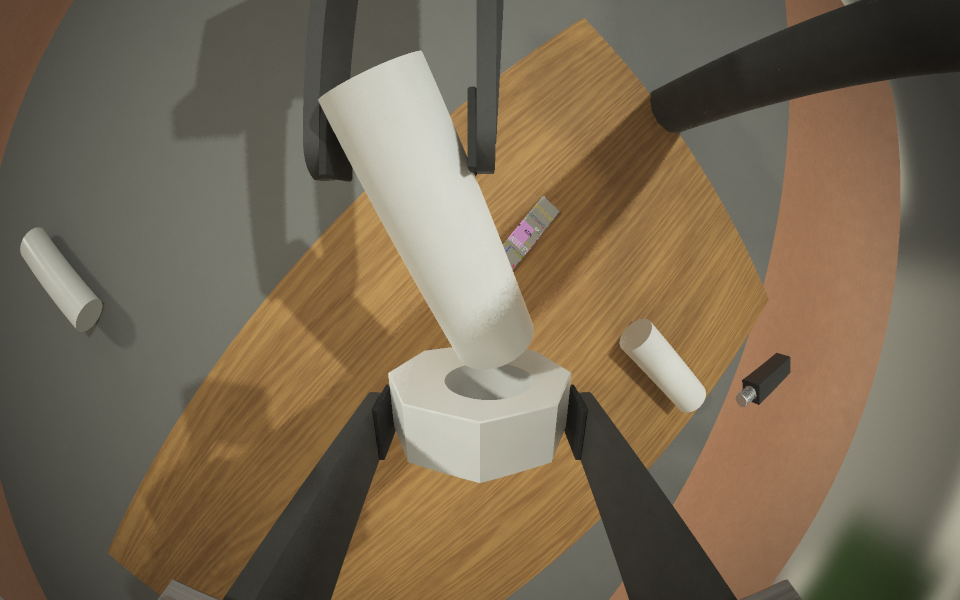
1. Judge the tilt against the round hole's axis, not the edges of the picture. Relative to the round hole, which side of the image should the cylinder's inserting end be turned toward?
Left
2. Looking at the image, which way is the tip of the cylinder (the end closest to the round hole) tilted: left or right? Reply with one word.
right
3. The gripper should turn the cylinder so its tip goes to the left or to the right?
So the tip goes to the left.
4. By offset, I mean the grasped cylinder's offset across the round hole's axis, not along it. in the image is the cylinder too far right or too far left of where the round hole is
too far right
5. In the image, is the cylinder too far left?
No
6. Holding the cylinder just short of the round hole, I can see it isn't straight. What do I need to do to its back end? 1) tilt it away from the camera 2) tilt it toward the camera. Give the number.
1
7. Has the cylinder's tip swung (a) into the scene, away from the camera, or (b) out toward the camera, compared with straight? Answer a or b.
a
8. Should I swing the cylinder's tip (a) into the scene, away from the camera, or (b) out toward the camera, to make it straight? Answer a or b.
b
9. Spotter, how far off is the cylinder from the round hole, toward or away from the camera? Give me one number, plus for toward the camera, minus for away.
-4.1 mm
